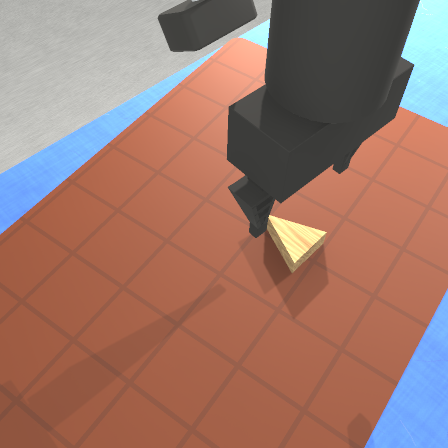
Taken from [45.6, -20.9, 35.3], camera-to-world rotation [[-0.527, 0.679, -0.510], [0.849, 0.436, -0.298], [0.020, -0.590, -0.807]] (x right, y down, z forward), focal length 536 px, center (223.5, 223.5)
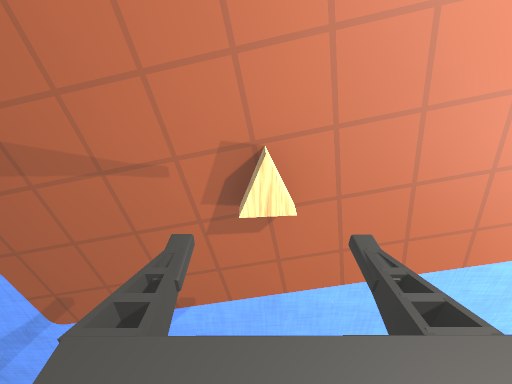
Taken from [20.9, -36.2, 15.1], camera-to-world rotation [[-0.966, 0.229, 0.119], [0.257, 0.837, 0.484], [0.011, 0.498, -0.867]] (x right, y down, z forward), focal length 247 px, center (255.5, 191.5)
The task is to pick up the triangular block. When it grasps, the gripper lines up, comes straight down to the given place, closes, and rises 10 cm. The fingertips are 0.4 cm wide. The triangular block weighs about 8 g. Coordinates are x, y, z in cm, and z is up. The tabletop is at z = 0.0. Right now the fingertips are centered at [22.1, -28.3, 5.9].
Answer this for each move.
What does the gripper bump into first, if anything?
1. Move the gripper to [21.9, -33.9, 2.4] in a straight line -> Nothing
